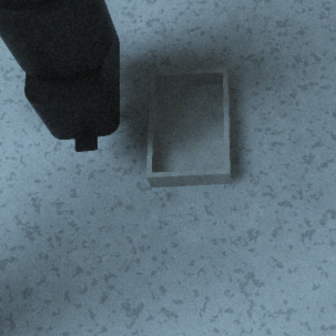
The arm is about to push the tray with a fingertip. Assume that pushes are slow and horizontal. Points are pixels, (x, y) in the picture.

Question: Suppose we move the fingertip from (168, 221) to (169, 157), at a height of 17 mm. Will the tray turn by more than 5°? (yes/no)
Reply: yes
